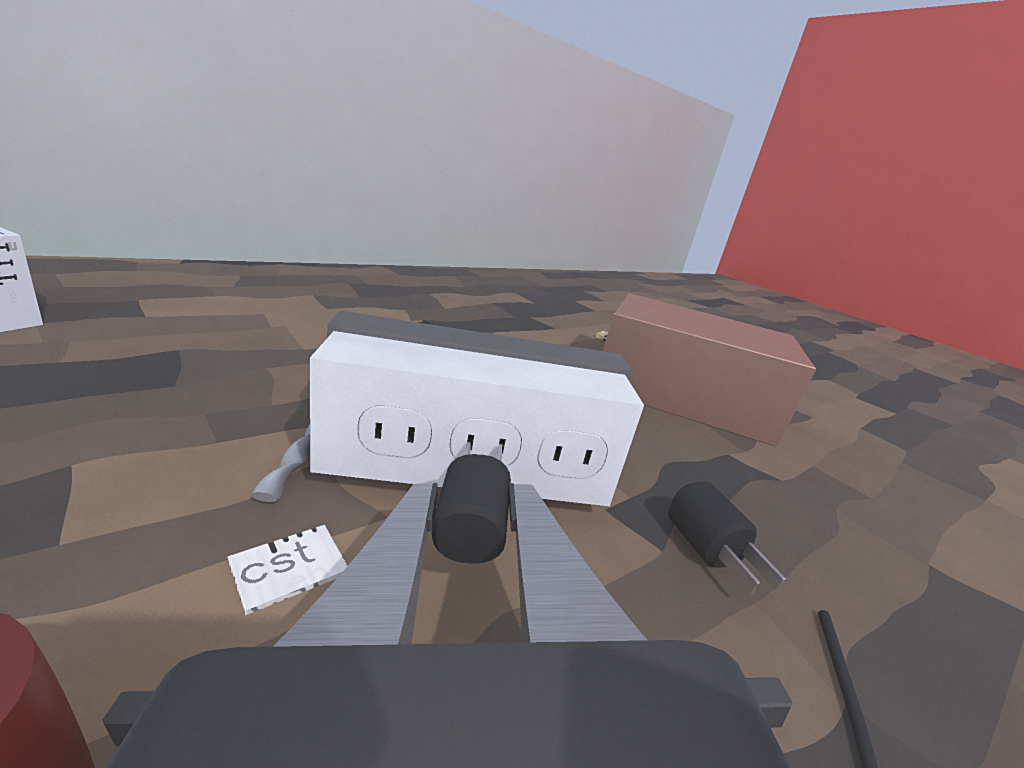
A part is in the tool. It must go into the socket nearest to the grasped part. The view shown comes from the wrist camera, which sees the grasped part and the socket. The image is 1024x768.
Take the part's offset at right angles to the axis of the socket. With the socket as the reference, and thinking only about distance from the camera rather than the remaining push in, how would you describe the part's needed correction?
Closer to the camera
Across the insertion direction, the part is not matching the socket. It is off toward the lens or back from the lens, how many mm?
Back from the lens, 1.8 mm.
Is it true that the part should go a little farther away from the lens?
No
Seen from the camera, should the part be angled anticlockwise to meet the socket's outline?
No
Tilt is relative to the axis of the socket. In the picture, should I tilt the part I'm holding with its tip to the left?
Yes
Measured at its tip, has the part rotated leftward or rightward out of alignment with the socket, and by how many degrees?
Rightward, 6°
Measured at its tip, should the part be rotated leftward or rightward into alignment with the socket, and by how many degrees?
Leftward, 6°
